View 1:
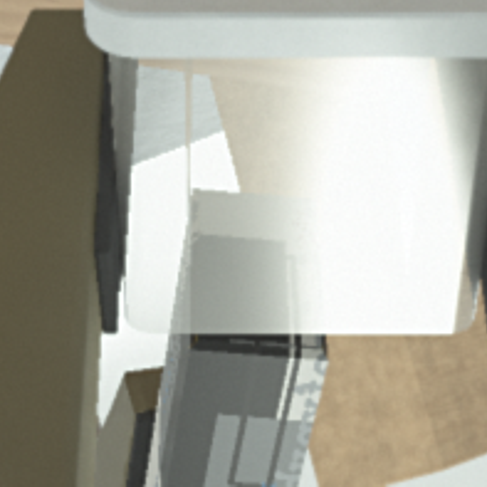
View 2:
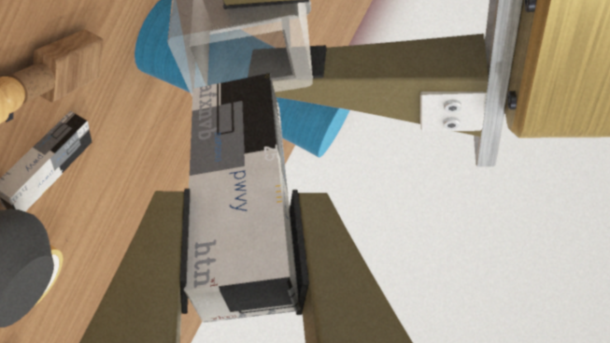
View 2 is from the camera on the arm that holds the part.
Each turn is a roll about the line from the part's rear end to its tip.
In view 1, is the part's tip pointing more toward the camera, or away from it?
toward
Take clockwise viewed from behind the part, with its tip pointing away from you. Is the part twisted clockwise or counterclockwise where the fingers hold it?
counterclockwise
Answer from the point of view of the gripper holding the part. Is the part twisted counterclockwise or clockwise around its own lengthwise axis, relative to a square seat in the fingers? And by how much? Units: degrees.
15.5° counterclockwise
